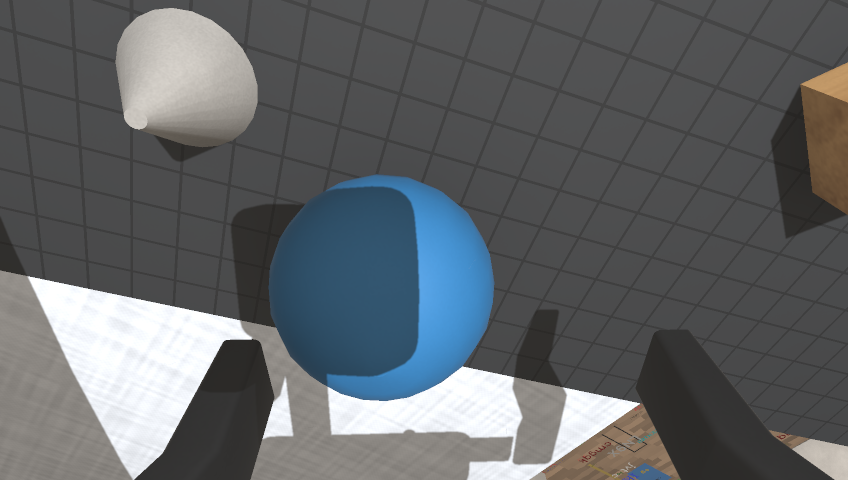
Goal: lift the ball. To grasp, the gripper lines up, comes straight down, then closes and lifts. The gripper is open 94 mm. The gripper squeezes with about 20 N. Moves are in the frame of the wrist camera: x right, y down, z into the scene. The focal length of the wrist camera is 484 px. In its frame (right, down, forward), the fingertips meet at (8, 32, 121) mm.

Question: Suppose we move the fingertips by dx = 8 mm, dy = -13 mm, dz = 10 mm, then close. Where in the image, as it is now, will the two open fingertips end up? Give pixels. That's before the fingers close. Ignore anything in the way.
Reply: (308, 311) and (655, 304)

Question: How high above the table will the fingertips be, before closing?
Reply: 46 mm

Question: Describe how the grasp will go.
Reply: A finger hits the ball on the way in.

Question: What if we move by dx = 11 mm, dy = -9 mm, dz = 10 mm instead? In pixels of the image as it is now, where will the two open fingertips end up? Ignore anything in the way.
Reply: (320, 326) and (668, 318)

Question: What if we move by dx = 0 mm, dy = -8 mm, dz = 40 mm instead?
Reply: (306, 314) and (589, 308)

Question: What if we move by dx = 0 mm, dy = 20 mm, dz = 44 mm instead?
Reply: (309, 394) and (585, 387)

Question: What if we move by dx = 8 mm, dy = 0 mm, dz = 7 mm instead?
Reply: (307, 364) and (661, 355)

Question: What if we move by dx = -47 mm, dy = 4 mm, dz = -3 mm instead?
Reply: (69, 391) and (456, 382)

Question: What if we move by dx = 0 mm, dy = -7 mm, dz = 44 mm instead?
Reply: (309, 315) and (585, 309)

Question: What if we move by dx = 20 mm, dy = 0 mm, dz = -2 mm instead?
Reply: (347, 374) and (730, 364)

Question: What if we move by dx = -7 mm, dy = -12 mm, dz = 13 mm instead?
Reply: (257, 313) and (597, 305)
